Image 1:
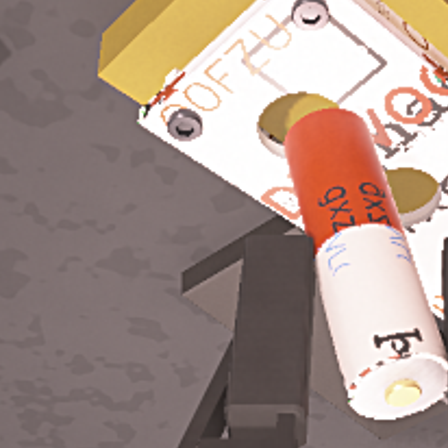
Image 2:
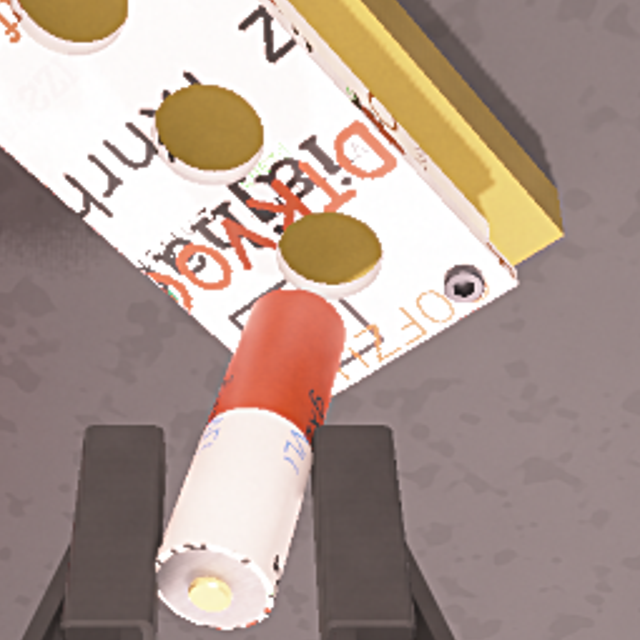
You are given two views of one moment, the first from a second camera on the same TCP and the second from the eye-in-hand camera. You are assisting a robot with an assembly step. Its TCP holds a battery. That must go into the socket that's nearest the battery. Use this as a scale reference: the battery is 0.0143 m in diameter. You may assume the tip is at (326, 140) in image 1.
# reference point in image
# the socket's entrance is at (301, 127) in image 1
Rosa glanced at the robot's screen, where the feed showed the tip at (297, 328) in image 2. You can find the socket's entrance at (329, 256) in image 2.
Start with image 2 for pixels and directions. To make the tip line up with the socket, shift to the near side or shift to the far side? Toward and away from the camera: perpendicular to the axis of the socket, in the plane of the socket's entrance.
near side
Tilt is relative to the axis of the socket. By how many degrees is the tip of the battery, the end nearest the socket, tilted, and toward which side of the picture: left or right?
7.3° to the right
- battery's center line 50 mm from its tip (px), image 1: (401, 389)
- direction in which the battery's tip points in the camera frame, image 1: [-0.23, -0.73, 0.65]
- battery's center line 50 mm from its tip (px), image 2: (211, 590)
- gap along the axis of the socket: 10.2 mm
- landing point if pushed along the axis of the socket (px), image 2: (302, 285)
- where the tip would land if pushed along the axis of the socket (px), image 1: (322, 101)
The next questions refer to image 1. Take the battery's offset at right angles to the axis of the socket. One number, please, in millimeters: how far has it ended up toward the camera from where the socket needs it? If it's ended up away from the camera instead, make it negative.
+5.3 mm
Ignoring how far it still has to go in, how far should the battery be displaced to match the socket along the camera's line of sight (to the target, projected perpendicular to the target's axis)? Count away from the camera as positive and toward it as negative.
+5.3 mm
